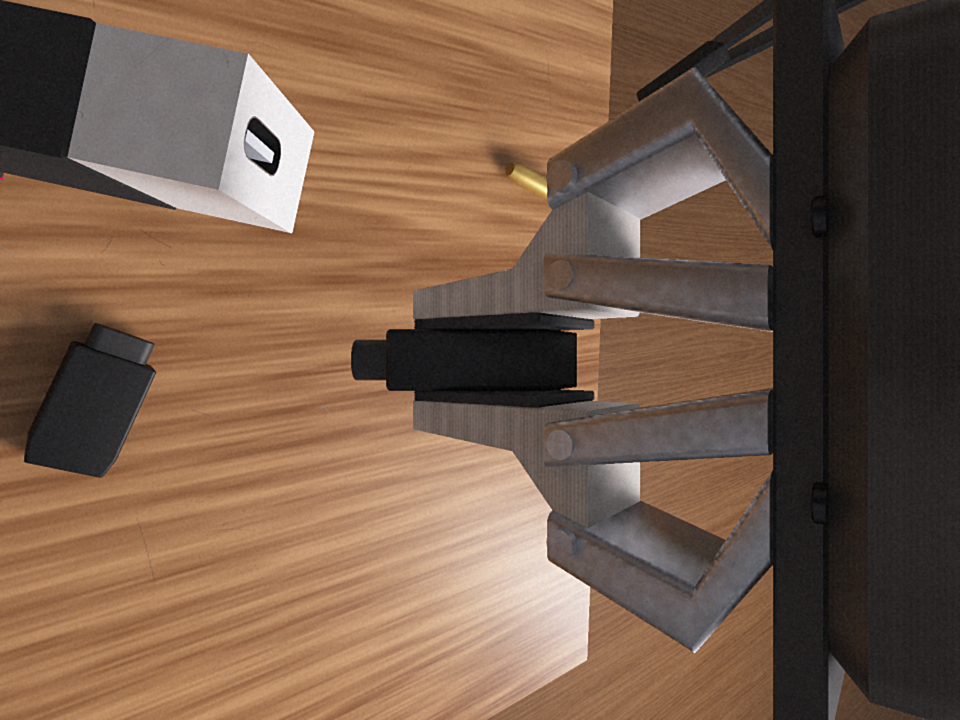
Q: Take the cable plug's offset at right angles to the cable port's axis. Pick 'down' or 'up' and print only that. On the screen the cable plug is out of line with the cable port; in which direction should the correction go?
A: up
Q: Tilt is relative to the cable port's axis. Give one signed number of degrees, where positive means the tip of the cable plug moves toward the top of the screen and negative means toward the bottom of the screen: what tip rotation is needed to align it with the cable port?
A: 12
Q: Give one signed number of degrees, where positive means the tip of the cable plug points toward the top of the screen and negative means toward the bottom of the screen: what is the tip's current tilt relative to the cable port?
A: -12
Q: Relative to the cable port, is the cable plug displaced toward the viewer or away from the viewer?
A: Toward the viewer
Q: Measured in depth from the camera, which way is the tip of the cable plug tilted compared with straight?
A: Toward the camera
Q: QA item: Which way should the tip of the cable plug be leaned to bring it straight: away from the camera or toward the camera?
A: The tip should be leaned 2° away from the camera.
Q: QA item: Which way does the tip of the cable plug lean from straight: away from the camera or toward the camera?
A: The tip leans 2° toward the camera.
